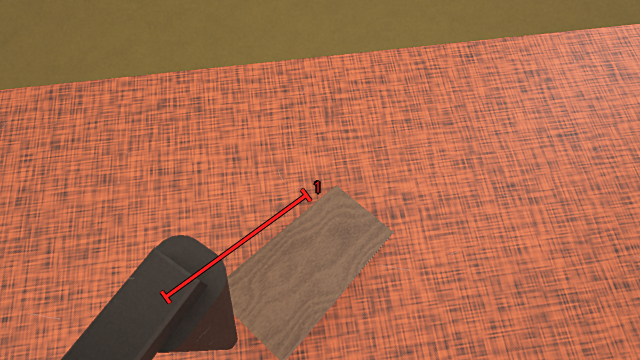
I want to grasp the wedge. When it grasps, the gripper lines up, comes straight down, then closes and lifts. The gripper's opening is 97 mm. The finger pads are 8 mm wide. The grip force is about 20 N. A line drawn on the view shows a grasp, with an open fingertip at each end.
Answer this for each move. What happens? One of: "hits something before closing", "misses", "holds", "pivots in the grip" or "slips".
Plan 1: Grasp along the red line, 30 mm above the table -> misses
